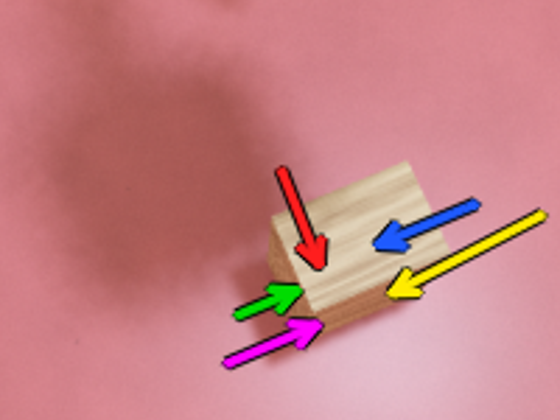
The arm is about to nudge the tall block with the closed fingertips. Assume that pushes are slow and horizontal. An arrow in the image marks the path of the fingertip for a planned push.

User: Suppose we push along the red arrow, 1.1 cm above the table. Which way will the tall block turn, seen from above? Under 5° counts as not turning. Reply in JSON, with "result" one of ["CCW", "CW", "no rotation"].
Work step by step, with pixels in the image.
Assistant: The push goes from (281, 171) to (319, 264).
In the image, it goes mostly down.
The center of mass is at (351, 257). Projected to the push's height, it's at (345, 271).
The push's line passes left of the center of mass.
Pushing down, left of the center of mass, turns it counterclockwise.
Answer: {"result": "CCW"}
